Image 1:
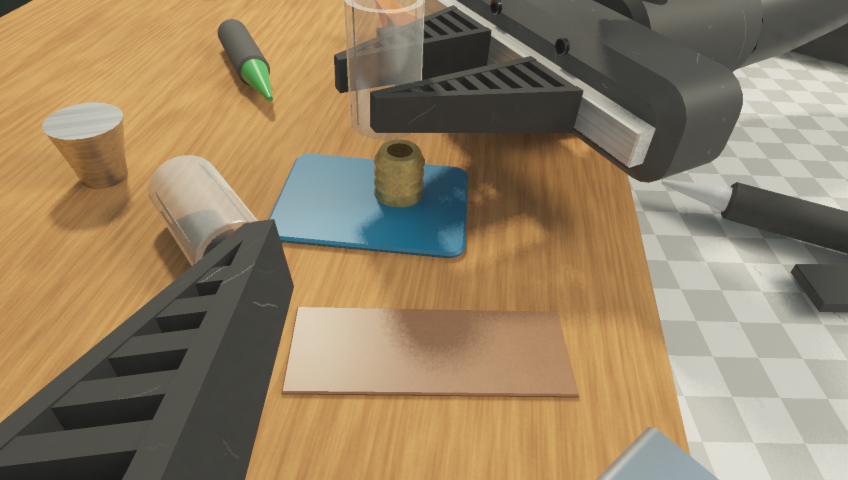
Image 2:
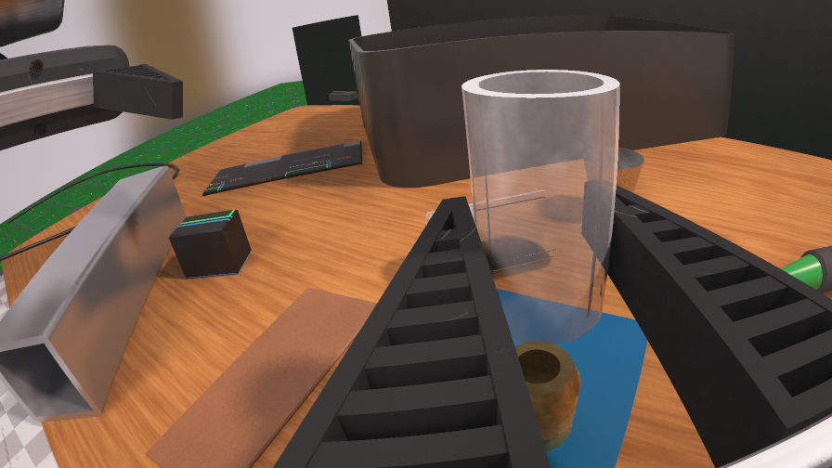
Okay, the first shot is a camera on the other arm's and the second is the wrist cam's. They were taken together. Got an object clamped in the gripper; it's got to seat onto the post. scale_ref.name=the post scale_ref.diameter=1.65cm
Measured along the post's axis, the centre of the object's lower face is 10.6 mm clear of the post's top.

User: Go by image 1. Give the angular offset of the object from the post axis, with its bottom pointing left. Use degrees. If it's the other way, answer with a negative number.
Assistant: -1

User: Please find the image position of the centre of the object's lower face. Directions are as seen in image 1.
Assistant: (385, 121)

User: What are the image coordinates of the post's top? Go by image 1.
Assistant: (399, 150)

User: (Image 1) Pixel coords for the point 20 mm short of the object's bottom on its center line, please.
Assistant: (384, 58)

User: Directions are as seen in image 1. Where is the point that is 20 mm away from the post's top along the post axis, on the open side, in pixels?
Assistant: (401, 92)

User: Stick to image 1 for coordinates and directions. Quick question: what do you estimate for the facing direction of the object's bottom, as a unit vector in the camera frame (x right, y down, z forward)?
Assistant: [-0.04, 0.74, 0.67]

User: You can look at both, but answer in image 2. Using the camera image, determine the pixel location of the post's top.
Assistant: (537, 366)

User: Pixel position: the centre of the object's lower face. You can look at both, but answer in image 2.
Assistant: (541, 303)

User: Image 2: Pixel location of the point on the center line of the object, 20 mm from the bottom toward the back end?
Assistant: (543, 194)

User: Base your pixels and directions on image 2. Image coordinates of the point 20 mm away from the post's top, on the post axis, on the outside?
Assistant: (542, 274)

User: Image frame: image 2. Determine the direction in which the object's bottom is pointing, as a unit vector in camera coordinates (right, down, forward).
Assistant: [0.13, 0.87, 0.48]

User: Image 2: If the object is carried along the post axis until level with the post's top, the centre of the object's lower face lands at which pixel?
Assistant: (538, 347)

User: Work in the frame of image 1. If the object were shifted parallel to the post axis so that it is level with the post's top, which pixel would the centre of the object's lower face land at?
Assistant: (385, 151)

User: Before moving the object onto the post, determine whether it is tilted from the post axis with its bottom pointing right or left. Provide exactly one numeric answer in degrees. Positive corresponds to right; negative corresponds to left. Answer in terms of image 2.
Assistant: 0
